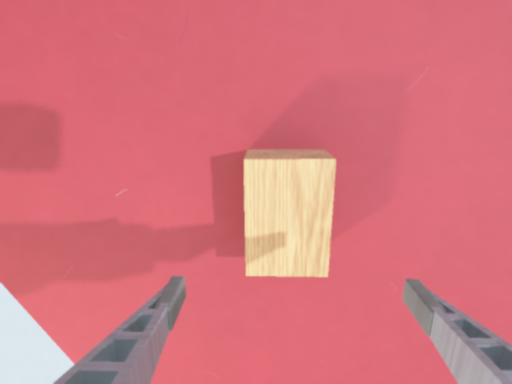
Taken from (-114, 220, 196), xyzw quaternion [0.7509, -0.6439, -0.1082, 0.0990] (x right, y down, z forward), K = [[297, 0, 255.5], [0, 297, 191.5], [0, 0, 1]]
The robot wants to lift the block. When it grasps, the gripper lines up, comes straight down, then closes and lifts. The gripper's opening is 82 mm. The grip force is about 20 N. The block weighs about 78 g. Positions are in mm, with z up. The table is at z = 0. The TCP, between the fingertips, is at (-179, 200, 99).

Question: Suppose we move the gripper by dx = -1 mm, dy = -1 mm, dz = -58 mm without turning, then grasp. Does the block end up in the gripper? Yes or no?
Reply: No

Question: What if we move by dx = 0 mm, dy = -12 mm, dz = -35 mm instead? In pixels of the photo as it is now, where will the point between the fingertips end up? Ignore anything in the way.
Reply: (311, 248)

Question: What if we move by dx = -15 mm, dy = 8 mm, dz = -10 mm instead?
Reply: (264, 301)

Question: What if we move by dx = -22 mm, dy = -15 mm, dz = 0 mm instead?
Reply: (320, 339)

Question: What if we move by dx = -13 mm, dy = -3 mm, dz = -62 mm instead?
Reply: (285, 245)
